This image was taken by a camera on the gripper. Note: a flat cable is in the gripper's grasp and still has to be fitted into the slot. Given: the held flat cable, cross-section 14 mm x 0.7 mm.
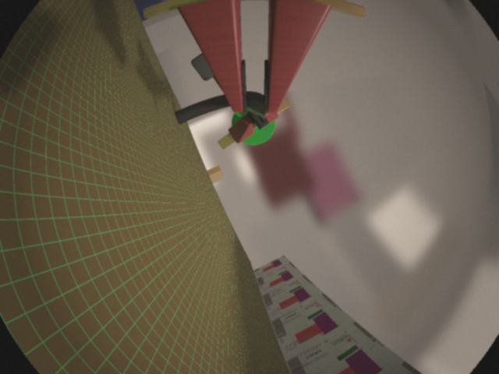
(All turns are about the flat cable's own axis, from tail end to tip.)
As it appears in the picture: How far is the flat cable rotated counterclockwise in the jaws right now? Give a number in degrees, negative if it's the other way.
-29
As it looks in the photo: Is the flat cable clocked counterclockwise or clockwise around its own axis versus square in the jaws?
Clockwise
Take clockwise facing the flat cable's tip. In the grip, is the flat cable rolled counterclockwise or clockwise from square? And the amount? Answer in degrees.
Counterclockwise, 29°
